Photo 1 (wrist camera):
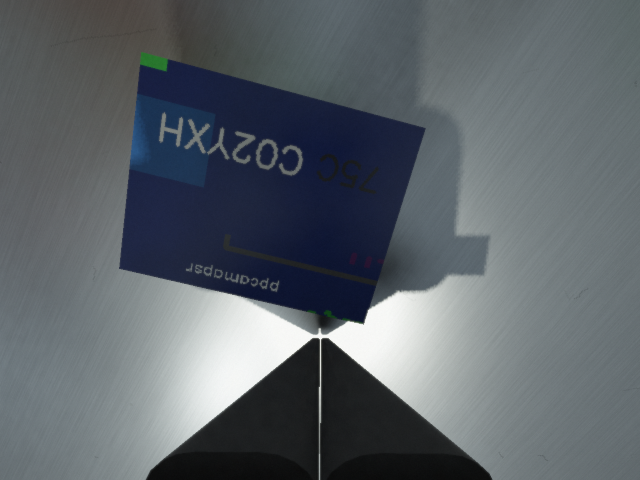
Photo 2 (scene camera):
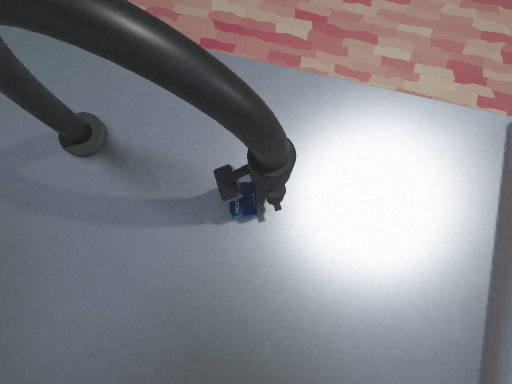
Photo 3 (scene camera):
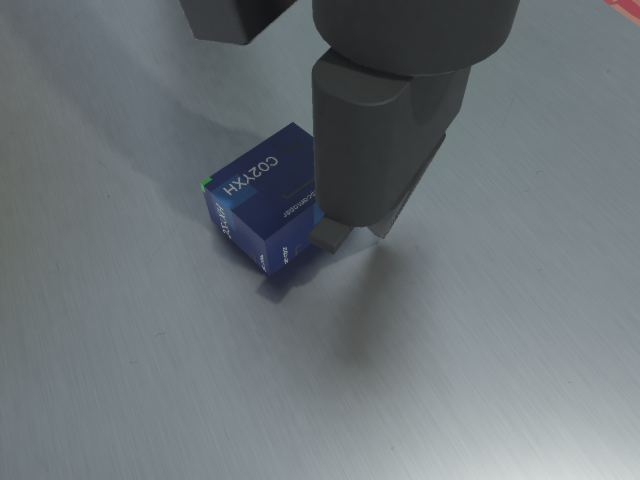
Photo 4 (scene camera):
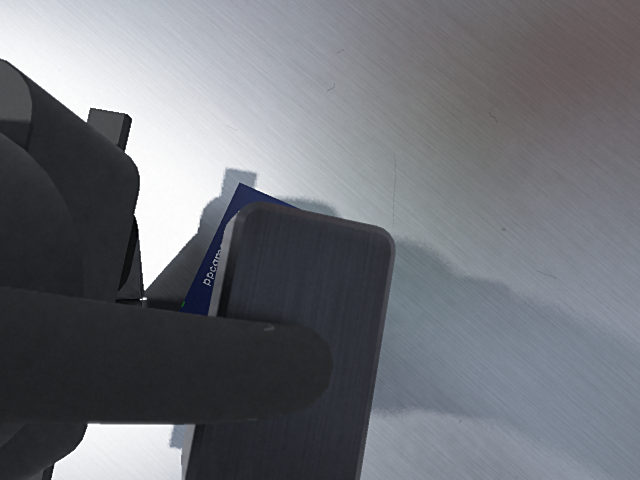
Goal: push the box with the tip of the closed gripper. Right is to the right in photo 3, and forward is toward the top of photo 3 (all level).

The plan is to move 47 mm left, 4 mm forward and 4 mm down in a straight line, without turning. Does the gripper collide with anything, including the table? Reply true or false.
true
